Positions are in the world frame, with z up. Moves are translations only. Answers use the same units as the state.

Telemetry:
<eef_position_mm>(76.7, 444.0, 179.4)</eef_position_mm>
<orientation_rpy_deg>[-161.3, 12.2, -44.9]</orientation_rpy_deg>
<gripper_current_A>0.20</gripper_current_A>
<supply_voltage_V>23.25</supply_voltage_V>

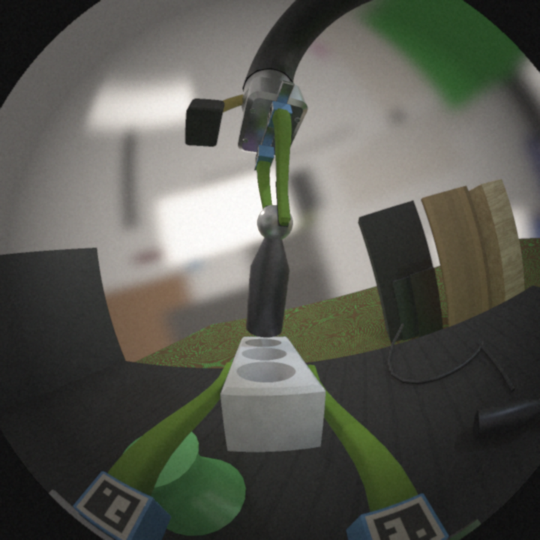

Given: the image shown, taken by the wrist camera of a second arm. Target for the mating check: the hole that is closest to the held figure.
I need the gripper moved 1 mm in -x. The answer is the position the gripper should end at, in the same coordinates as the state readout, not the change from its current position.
(75.7, 444.0, 179.4)
